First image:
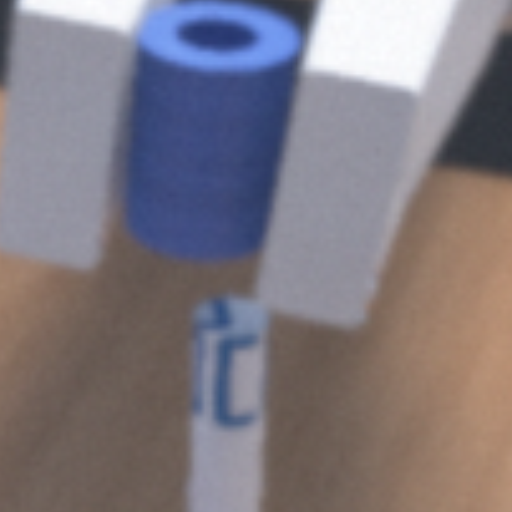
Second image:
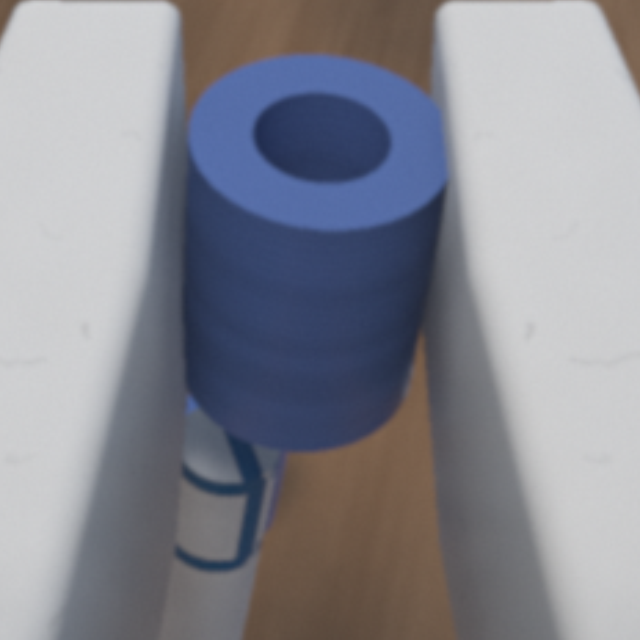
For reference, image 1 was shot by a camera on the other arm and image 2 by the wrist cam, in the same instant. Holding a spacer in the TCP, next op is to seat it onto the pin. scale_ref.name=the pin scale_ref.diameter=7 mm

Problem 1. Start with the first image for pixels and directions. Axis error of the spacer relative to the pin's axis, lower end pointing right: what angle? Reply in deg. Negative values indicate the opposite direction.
-3.6
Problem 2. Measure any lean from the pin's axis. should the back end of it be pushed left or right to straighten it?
left
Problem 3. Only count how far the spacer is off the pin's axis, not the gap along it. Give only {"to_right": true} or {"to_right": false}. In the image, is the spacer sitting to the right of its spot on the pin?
{"to_right": false}
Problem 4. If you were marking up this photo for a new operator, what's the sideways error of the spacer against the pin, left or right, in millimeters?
Left, 3.1 mm
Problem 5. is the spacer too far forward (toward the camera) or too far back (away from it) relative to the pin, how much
too far back, 1.3 mm
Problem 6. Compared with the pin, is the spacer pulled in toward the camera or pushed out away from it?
Pushed out
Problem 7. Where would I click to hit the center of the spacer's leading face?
x=200, y=224
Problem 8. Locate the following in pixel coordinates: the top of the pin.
x=231, y=317
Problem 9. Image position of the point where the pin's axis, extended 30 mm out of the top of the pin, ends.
x=240, y=21
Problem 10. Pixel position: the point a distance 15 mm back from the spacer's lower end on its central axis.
x=213, y=74
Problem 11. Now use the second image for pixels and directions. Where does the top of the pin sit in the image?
x=228, y=441
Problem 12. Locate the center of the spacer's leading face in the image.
x=296, y=364
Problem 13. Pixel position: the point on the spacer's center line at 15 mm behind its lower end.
x=316, y=187
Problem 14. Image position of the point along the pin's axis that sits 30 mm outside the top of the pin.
x=286, y=85
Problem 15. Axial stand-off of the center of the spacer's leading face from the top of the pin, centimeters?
0.93 cm
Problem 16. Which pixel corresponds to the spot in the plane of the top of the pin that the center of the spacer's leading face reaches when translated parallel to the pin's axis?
x=277, y=456
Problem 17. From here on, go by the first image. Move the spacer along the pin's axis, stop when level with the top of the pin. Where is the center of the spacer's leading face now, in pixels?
x=198, y=309
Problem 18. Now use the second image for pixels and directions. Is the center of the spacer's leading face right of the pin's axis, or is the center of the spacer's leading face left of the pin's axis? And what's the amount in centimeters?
right, 0.34 cm
